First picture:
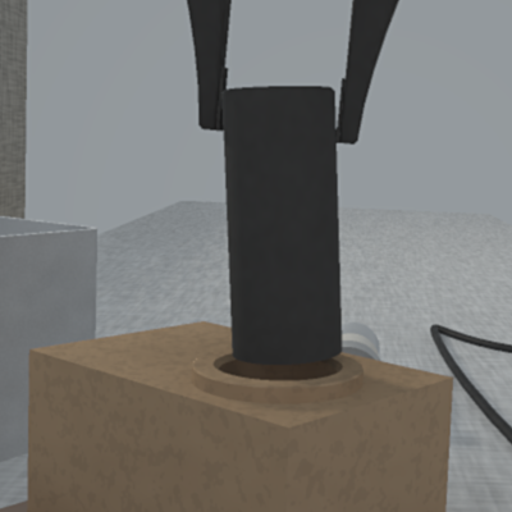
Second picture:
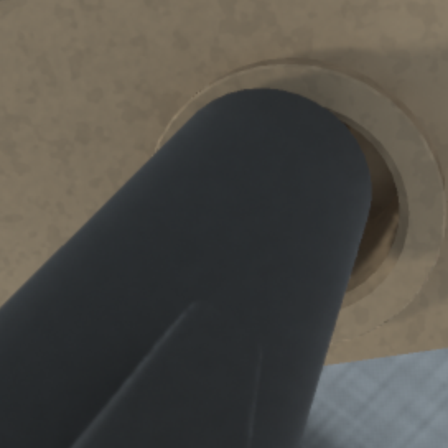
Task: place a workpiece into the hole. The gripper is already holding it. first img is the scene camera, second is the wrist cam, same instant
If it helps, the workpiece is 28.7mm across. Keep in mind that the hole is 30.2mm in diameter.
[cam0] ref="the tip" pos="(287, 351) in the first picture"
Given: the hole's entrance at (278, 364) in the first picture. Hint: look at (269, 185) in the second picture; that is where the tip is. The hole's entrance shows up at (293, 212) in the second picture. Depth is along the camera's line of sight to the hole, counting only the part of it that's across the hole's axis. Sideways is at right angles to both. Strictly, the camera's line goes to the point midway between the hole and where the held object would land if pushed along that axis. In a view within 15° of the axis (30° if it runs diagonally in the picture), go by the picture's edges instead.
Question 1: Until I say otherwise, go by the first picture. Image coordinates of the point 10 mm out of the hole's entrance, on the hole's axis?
(279, 325)
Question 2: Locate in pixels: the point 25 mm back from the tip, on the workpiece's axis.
(284, 256)
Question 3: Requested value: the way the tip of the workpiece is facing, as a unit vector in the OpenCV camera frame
[0.03, 0.99, 0.10]
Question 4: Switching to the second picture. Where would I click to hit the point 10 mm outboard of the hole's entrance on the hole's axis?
(280, 243)
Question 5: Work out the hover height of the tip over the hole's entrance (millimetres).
2
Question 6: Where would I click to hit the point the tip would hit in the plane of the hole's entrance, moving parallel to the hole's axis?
(272, 180)
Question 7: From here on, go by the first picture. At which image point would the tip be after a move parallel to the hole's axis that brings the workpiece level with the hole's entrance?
(287, 359)
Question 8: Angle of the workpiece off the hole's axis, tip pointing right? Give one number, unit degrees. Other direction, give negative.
4
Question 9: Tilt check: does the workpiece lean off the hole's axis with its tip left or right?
Right
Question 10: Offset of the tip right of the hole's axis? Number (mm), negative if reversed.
2
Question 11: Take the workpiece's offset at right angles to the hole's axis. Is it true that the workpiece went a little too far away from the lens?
Yes
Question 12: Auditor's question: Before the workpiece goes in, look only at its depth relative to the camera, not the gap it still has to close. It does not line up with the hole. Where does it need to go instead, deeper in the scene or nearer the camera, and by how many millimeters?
Nearer the camera, 5 mm
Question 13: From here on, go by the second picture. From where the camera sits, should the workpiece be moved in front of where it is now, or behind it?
behind
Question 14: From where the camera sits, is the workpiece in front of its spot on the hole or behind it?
in front
